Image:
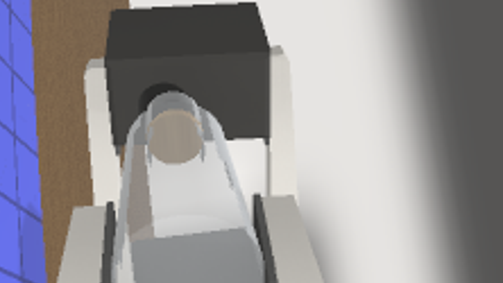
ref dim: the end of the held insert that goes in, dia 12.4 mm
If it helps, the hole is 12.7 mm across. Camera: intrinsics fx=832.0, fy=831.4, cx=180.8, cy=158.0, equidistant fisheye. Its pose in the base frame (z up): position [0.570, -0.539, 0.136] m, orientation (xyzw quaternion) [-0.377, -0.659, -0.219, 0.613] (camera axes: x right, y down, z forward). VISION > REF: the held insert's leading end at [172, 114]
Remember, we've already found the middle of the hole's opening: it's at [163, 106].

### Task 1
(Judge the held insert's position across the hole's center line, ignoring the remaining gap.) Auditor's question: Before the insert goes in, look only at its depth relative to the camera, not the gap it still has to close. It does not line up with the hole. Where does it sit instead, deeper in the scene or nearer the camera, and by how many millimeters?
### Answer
Nearer the camera, 1.0 mm

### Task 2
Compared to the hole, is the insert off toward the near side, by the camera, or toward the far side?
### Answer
Toward the near side, 1.0 mm.

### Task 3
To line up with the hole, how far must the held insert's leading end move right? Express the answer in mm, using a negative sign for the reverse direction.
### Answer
-2.0

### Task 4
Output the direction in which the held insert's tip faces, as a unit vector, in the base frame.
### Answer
[-0.93, 0.35, -0.10]

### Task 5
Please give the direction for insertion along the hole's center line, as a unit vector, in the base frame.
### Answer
[-0.95, 0.30, -0.07]

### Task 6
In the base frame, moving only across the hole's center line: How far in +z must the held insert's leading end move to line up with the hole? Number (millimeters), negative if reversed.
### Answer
-2.2

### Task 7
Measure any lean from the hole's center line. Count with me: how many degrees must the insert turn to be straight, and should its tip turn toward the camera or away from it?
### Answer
3 degrees, toward the camera.

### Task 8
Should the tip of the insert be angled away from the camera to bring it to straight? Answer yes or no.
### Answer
no

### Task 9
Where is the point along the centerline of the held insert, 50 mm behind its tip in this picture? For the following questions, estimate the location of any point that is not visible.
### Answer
[184, 233]

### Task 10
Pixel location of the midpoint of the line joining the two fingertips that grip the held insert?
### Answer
[184, 217]

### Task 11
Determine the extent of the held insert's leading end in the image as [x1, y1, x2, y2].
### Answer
[147, 91, 197, 137]

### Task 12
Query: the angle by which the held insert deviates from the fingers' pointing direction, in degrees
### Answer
3°

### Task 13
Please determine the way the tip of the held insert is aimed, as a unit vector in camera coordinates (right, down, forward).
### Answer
[-0.05, -0.48, 0.88]

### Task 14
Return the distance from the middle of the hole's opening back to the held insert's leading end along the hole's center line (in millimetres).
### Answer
6.2 mm

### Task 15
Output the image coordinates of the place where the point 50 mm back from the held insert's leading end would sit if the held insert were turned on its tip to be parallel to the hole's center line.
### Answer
[178, 246]

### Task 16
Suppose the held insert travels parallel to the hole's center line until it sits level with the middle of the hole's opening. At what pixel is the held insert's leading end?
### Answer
[172, 102]
